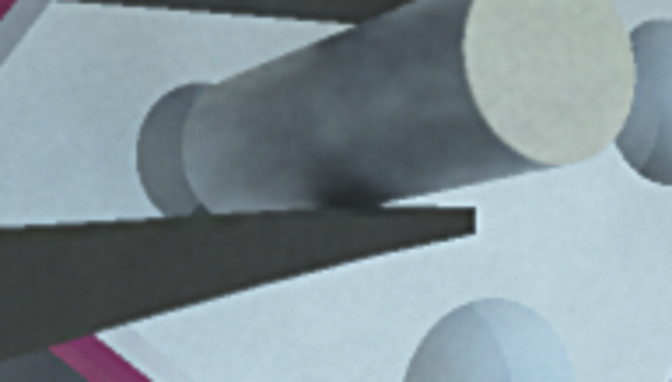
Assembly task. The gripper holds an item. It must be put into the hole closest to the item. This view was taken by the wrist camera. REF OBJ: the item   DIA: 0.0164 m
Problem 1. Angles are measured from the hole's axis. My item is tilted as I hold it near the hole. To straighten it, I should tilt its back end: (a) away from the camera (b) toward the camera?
a

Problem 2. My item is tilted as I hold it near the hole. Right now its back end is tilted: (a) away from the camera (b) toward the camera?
b

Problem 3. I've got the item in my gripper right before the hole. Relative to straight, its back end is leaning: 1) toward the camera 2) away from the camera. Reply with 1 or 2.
1

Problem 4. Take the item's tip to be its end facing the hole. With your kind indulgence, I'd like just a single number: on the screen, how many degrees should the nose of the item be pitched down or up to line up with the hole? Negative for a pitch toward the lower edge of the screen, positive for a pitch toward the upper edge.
+5°

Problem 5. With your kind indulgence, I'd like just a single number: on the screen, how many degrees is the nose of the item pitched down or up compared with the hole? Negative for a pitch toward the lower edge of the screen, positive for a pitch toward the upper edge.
-5°

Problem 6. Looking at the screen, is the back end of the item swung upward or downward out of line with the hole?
upward
